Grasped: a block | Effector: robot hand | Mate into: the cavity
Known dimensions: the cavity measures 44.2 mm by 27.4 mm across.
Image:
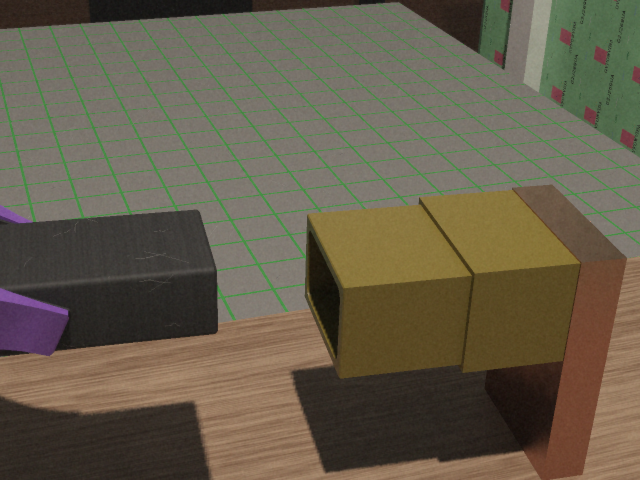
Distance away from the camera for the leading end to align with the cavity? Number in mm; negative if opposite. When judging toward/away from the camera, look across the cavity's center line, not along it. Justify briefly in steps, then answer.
Leading end at x=208, y=269, cavity at x=322, y=292
Gap along the axis ≈ 39.5 mm
Pushed straight in, it lands at x=332, y=258
Its miss has a component of 13.1 px toward the camera
Scale that way ≈ 0.68 px/mm
Offset = 13.1 / 0.68 = 19.3 mm
=> 19.3

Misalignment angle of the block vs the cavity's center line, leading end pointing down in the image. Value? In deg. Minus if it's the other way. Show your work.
Leading end at x=208, y=269
50 mm back along its center line: x=41, y=284
If it were straight, that would be at x=41, y=284
The difference has a component of 0.2 px down in the image
At about 3.35 px/mm, that's 0.2 / 3.35 = 0.1 mm
Its tail end leans asin(0.1 / 50) = 0° that way
=> 0

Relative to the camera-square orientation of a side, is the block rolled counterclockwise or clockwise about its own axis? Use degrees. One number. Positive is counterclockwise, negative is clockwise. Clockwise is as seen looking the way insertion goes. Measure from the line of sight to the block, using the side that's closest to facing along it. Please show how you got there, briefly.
Across its leading end, its midline runs from x=207, y=238 to x=209, y=298
Square to the camera, that would run from x=205, y=234 to x=211, y=303
So it's rolled about 30° clockwise
=> -30

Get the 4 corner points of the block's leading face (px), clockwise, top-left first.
x=199, y=210, x=217, y=269, x=218, y=332, x=201, y=268

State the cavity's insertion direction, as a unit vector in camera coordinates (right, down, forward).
[0.97, -0.08, 0.22]

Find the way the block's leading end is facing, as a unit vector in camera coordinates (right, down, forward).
[0.97, -0.08, 0.22]
